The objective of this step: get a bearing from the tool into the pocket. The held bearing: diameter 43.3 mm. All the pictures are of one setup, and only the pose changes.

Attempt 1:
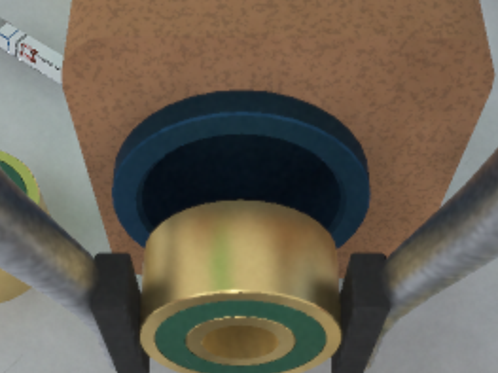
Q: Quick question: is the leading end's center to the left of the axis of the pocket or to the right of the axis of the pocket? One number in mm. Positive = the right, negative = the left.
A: -0.2
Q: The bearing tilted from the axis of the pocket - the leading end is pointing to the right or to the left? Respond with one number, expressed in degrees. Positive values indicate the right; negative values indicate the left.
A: 0
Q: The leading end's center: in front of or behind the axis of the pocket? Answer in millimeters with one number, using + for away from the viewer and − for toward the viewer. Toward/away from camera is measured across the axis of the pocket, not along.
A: 8.5
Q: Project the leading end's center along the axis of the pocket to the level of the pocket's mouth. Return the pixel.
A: [240, 233]
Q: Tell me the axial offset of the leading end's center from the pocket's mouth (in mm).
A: 7.6

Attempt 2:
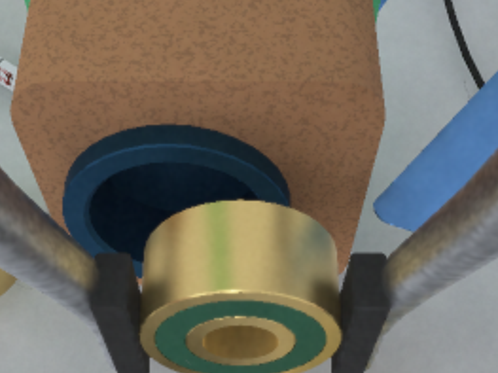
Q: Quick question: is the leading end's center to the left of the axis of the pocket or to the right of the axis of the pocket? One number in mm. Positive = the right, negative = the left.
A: 14.9
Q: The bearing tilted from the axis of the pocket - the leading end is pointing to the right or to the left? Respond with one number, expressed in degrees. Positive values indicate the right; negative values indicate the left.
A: 0
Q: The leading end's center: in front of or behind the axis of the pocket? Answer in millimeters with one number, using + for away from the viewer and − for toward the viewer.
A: -9.4
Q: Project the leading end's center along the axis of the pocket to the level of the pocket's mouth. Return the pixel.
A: [240, 204]
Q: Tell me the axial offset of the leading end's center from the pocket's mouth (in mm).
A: 15.8

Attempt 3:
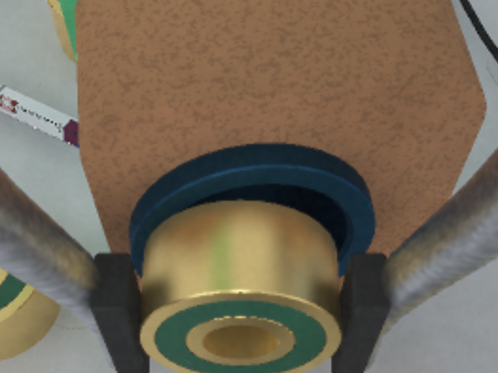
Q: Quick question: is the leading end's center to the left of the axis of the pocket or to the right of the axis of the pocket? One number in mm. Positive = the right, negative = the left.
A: -3.4
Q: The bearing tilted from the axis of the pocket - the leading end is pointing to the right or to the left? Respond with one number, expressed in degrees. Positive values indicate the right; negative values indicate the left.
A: 7
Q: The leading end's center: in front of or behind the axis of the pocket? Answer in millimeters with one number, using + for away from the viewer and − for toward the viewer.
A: -0.7
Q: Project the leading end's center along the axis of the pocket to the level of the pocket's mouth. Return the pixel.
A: [239, 250]
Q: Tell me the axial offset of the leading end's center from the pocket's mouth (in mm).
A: 2.7

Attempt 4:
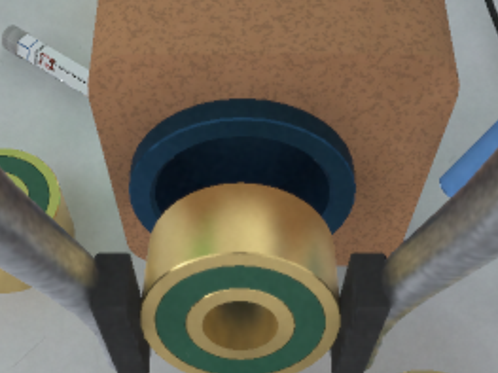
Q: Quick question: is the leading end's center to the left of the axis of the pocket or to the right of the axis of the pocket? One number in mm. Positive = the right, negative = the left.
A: -0.2
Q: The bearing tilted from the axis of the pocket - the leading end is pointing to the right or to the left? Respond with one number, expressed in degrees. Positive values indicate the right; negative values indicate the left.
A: 1
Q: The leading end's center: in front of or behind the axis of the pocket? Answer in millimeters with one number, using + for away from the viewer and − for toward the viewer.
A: -3.3
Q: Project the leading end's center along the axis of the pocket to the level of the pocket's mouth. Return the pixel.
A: [241, 194]
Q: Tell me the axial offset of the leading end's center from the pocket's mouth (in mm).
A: 18.7

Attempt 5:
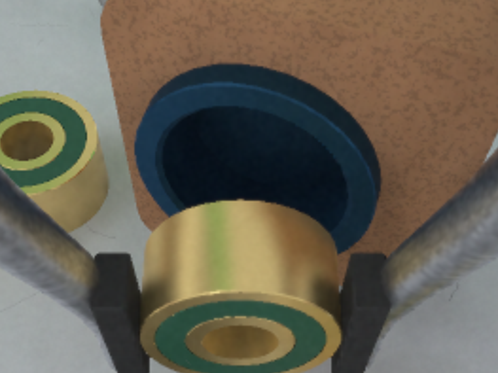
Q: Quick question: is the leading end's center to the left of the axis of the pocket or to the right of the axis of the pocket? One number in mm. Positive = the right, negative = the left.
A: 3.1
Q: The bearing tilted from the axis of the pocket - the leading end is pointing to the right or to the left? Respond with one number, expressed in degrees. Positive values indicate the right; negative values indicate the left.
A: -16
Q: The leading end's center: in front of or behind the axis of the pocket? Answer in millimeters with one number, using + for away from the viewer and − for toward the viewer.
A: 7.1
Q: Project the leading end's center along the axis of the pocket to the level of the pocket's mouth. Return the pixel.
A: [257, 212]
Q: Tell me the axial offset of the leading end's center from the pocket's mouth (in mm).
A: 14.5

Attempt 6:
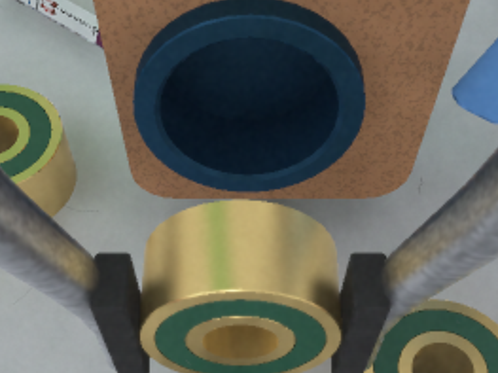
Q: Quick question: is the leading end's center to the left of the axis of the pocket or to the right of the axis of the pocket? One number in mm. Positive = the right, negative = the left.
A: -2.2
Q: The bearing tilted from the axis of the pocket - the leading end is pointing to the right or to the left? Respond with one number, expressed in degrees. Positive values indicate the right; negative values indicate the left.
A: 0
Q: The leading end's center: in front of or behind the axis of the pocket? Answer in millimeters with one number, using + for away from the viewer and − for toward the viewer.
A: 4.5
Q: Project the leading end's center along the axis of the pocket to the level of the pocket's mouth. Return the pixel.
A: [240, 132]
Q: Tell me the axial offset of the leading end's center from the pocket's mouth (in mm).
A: 38.0

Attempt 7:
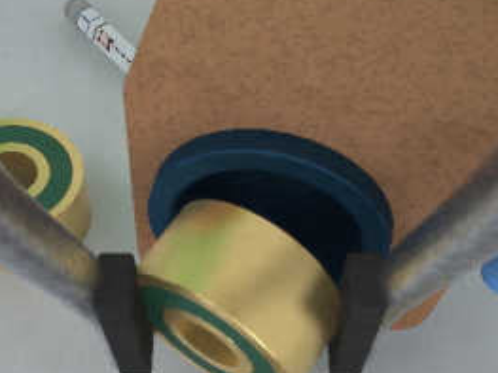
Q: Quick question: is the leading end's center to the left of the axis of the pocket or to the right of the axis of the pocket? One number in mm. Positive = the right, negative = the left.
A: 0.1
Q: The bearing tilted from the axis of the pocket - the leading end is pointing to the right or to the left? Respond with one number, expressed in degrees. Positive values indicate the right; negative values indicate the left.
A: 21
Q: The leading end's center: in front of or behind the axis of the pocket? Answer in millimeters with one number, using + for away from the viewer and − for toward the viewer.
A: 0.0
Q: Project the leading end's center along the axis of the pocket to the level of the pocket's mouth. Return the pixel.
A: [266, 240]
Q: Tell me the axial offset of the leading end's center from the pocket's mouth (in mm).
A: 8.6

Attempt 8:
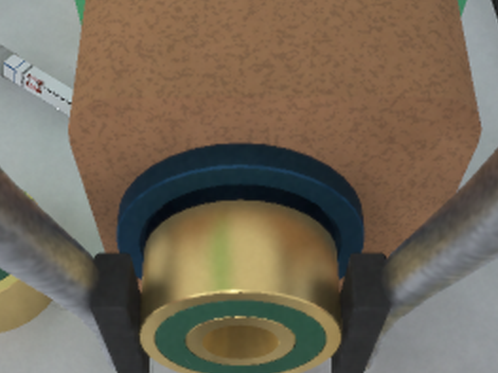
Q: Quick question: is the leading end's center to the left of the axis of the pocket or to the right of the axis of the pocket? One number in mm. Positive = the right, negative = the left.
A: 0.0
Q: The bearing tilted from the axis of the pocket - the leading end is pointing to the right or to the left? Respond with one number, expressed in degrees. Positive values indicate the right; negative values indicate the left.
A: 0
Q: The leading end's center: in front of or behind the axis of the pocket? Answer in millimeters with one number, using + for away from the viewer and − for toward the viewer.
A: 0.0
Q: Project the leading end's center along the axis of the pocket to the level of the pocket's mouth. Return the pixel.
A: [240, 250]
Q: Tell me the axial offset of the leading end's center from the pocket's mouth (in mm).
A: 2.9
